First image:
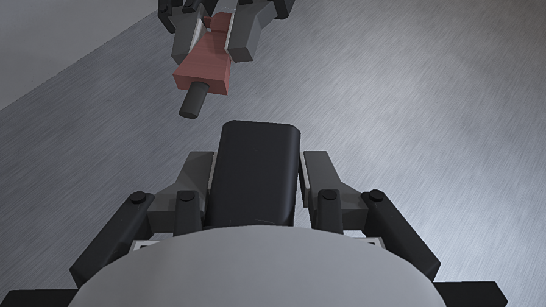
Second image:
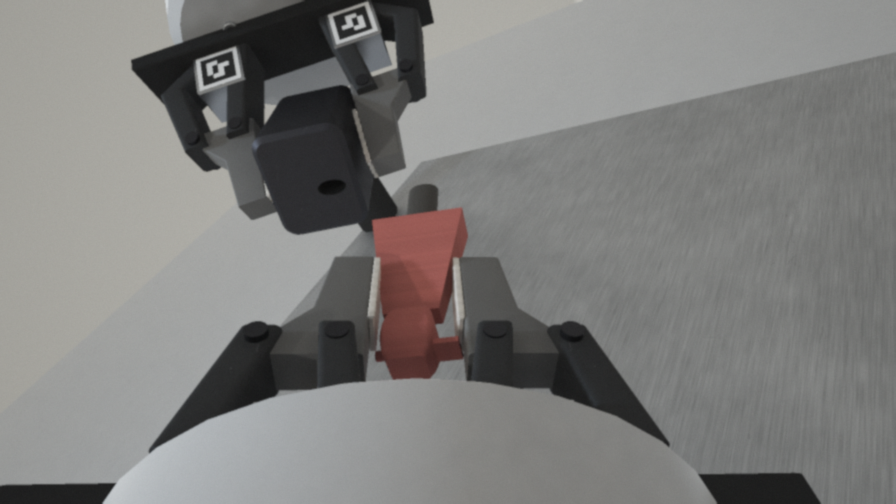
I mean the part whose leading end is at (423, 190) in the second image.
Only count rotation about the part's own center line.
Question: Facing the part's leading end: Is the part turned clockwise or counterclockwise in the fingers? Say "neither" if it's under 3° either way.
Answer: Clockwise
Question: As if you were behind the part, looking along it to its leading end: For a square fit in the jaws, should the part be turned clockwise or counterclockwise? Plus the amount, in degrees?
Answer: 13° clockwise
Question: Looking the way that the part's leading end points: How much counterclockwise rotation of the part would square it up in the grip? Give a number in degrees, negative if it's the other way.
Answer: -13
